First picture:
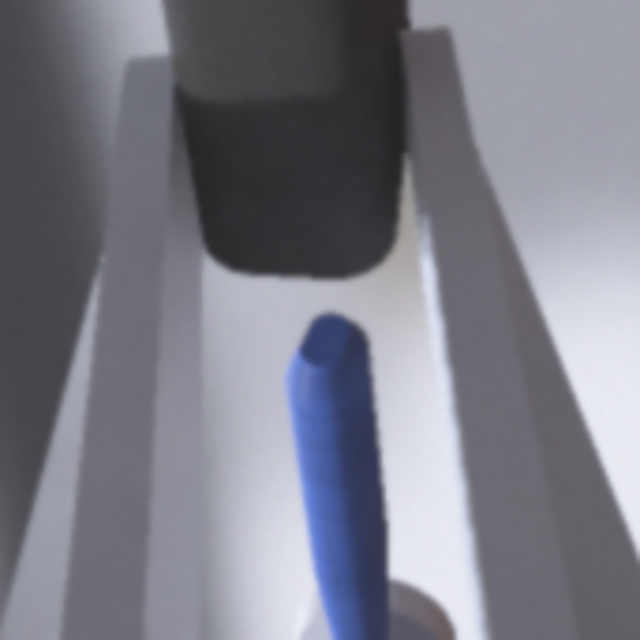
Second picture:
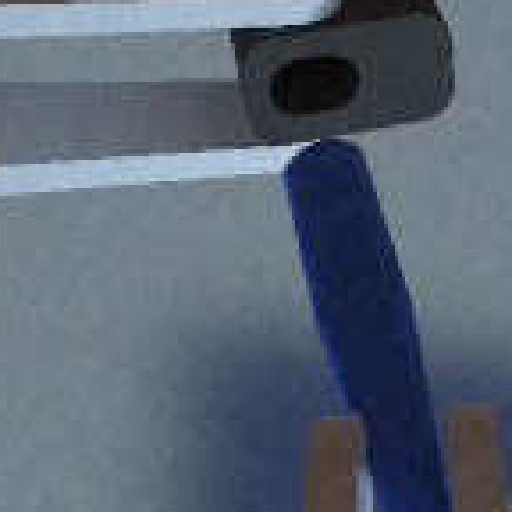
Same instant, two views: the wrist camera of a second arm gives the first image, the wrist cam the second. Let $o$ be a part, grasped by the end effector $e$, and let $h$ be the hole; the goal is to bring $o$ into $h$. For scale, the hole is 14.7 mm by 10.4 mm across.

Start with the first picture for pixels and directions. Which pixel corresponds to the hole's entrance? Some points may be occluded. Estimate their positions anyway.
(309, 191)
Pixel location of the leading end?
(325, 338)
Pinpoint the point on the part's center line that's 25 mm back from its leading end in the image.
(342, 476)
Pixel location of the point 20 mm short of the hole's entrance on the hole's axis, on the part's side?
(324, 317)
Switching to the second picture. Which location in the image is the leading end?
(320, 155)
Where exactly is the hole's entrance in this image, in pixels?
(314, 85)
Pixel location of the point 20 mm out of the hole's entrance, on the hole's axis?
(334, 151)
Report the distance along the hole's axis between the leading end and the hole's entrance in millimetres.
21 mm
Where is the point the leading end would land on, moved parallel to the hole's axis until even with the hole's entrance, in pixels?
(301, 85)
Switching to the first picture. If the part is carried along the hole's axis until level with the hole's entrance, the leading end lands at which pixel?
(310, 207)
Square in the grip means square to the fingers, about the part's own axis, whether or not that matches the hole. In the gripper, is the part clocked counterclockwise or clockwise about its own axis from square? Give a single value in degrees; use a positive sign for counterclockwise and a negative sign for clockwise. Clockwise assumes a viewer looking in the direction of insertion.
14
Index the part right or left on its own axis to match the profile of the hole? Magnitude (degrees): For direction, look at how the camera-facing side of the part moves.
14 degrees right
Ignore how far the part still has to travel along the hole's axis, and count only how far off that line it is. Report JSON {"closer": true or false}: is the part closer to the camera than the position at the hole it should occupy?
{"closer": true}
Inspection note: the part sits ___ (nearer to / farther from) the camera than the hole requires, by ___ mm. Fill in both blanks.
Nearer to, 2 mm
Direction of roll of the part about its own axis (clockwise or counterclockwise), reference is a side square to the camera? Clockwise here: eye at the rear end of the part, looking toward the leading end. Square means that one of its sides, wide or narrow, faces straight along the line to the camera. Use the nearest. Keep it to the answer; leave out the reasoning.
counterclockwise
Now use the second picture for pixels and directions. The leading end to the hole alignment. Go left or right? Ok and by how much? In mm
2 mm right
